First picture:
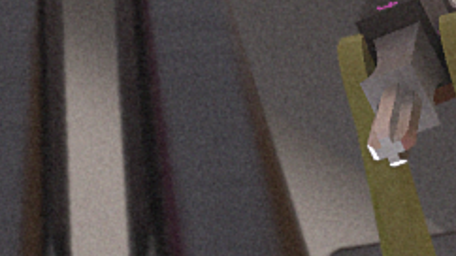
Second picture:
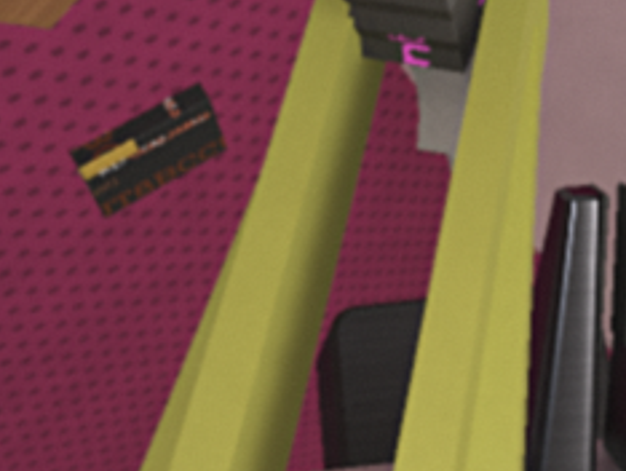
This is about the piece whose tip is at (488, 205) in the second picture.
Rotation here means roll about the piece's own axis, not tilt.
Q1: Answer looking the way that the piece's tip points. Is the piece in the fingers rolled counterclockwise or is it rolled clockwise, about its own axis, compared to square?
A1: clockwise
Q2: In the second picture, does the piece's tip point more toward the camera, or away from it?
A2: away
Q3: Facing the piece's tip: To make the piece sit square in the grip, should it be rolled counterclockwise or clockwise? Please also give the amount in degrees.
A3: clockwise, 9°
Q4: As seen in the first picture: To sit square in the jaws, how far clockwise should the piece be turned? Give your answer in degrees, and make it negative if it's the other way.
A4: 9
